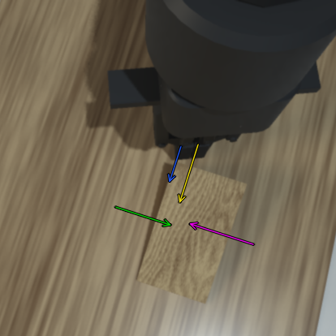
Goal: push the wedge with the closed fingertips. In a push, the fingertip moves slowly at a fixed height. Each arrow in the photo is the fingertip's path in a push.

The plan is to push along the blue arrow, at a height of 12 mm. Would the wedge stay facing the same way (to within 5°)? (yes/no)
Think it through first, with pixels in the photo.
The push goes from [181, 146] to [169, 181].
In the photo, it goes mostly down.
The center of mass is at [194, 219].
The push's line passes left of the center of mass.
Pushing down, left of the center of mass, turns it counterclockwise.
Answer: no
